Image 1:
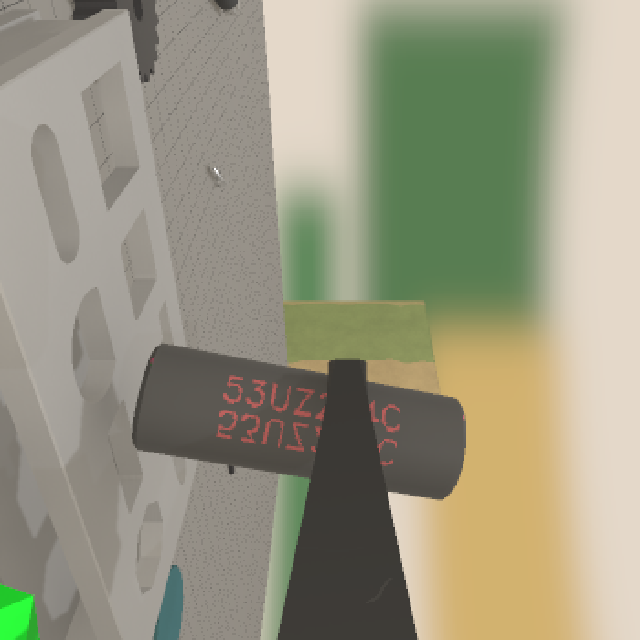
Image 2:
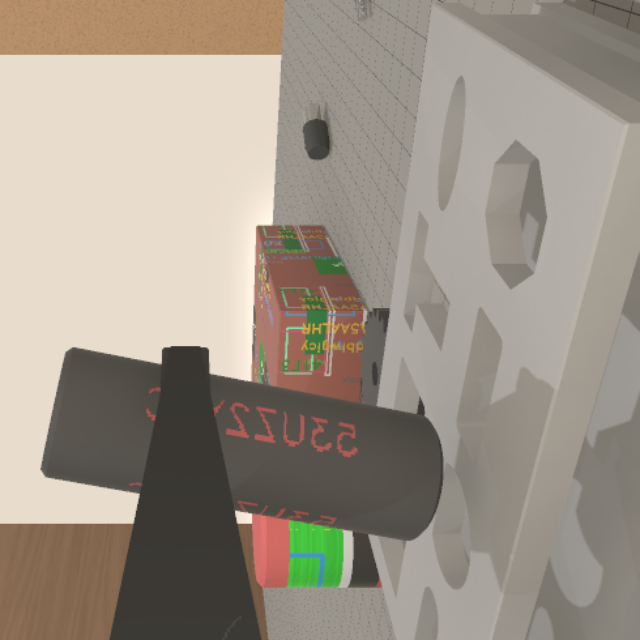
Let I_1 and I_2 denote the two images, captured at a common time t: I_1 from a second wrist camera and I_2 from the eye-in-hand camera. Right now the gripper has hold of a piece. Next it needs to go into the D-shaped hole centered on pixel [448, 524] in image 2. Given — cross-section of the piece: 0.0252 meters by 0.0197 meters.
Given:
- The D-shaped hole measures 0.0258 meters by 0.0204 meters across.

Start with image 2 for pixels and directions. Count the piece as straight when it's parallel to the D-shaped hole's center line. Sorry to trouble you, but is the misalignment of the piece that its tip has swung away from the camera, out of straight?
Yes

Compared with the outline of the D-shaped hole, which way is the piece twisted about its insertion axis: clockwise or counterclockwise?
It's twisted clockwise.

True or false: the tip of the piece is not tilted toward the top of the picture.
True

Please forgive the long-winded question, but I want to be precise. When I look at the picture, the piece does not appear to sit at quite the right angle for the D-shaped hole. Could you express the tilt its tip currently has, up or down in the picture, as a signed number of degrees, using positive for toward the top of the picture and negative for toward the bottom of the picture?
-9°

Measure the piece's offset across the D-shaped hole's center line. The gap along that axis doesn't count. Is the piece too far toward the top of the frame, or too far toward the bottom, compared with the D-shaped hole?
Too far toward the top

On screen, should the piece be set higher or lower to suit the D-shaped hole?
lower

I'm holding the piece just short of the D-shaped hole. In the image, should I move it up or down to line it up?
down

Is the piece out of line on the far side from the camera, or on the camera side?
On the camera side, 10.4 mm.

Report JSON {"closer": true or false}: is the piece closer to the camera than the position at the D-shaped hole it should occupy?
{"closer": true}

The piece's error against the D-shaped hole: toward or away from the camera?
Toward
